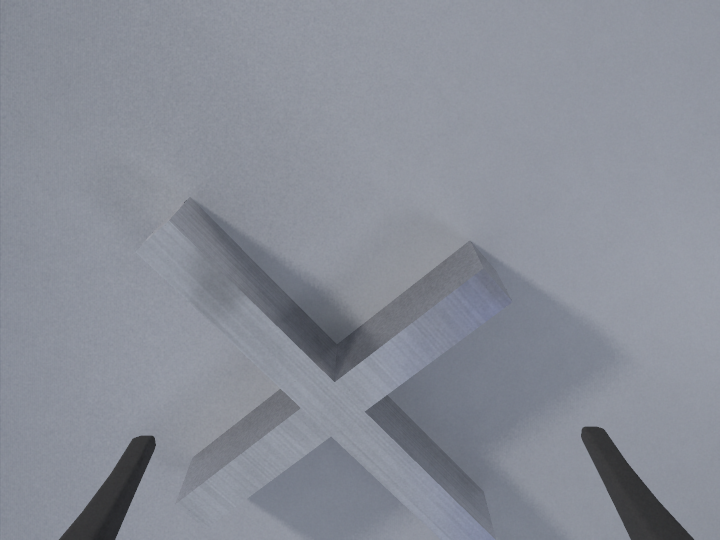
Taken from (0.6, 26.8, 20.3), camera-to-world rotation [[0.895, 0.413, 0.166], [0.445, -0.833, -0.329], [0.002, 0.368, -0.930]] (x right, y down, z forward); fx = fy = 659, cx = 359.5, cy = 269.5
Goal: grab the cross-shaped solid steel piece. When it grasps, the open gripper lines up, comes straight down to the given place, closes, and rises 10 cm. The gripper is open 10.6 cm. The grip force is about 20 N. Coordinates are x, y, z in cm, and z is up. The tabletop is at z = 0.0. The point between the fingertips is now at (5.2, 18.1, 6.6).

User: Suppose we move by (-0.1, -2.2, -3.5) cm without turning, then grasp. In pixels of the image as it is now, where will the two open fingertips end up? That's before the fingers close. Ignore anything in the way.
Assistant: (160, 422) and (503, 415)

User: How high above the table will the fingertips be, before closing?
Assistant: 3.1 cm

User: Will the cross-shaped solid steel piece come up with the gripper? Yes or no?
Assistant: No

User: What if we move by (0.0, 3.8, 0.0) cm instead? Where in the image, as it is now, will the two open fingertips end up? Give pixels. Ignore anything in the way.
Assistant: (211, 318) and (673, 308)

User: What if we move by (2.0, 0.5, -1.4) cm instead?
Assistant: (244, 422) and (635, 414)
